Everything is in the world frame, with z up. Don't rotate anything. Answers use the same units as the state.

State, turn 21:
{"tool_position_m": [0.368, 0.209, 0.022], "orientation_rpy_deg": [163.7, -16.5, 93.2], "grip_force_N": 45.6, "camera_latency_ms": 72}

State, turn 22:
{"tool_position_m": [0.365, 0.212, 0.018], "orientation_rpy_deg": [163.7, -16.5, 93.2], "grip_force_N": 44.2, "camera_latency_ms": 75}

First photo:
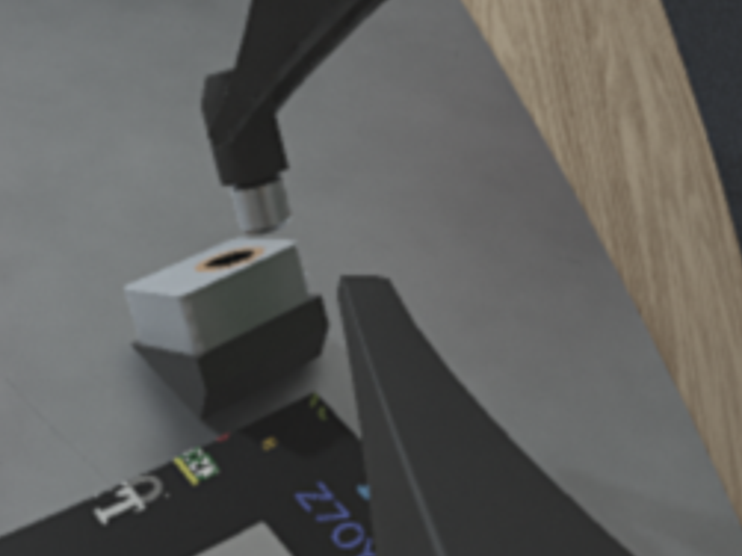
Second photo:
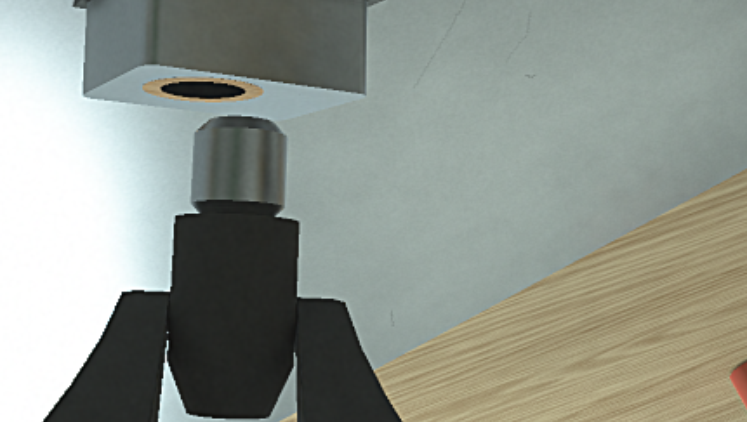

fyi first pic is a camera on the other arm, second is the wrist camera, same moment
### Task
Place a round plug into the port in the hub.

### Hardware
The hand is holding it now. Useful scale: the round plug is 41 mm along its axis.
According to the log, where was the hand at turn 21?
[0.368, 0.209, 0.022]
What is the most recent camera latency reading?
75 ms
